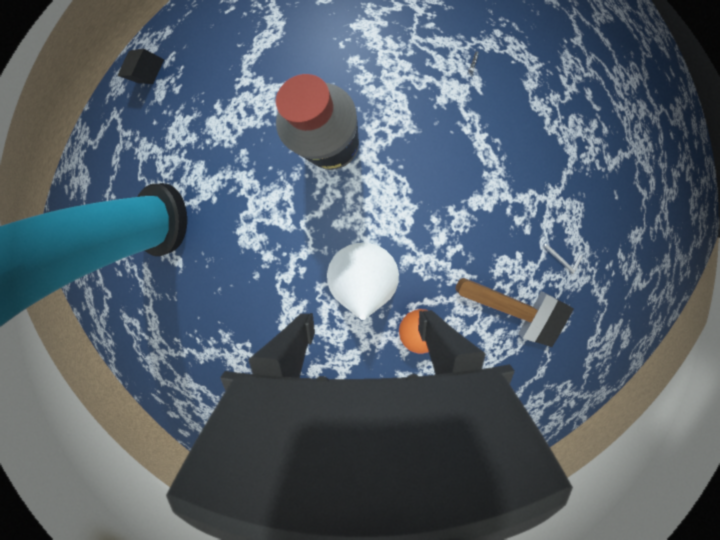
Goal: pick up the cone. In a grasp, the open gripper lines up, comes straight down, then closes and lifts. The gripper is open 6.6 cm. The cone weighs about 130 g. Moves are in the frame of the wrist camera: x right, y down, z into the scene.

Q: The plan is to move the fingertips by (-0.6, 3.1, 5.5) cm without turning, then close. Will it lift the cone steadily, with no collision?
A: No.

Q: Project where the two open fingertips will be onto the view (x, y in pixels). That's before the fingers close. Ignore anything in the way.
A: (319, 344) and (396, 342)
